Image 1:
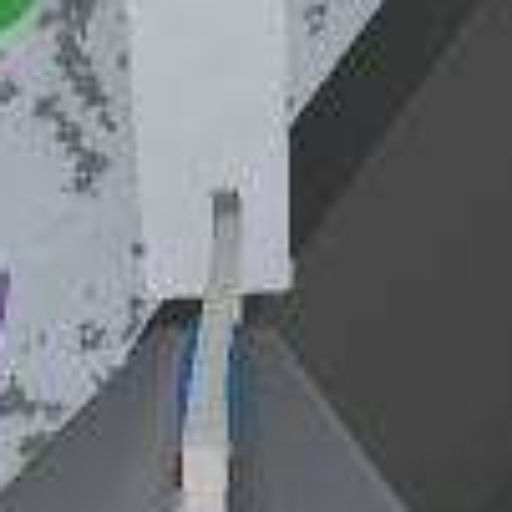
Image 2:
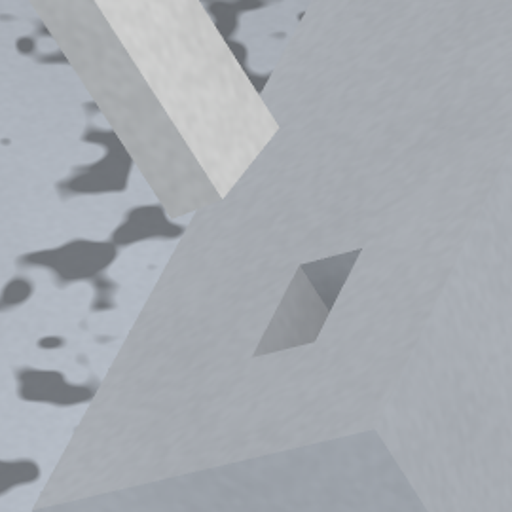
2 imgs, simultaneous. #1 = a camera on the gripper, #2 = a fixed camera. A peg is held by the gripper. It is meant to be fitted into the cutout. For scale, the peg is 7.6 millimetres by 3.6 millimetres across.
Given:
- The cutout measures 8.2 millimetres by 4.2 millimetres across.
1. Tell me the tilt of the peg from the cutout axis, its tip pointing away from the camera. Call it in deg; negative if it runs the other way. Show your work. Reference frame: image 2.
Tip at (225, 173)
10 mm back along its center line: (126, 17)
If it were straight, that would be at (131, 25)
The difference has a component of 11.4 px away from the camera
At about 7.16 px/mm, that's 11.4 / 7.16 = 1.6 mm
Its tail end leans asin(1.6 / 10) = 9° that way, so its tip points towards the camera
Answer: -9
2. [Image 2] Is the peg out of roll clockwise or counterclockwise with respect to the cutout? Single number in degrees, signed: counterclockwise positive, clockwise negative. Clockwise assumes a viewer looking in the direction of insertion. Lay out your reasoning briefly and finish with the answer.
Across its tip, its midline runs from (200, 183) to (251, 163)
Matched to the cutout, that would run from (200, 183) to (251, 162)
So it's rolled about 1° clockwise
Answer: -1
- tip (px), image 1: (231, 239)
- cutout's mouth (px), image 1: (226, 214)
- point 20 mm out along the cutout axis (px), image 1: (235, 272)
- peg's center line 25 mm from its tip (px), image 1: (223, 300)
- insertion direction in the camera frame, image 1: [-0.12, -0.42, 0.90]
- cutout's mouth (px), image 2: (307, 302)
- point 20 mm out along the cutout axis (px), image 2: (121, 12)
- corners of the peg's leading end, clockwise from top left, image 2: (229, 147), (279, 127), (222, 199), (171, 219)
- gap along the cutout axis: 9.1 mm
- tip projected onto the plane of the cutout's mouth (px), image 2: (308, 302)
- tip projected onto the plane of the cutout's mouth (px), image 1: (227, 214)
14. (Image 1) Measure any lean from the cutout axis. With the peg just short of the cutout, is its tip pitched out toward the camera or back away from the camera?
Back away from the camera
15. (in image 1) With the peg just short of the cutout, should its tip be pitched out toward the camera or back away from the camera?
Out toward the camera
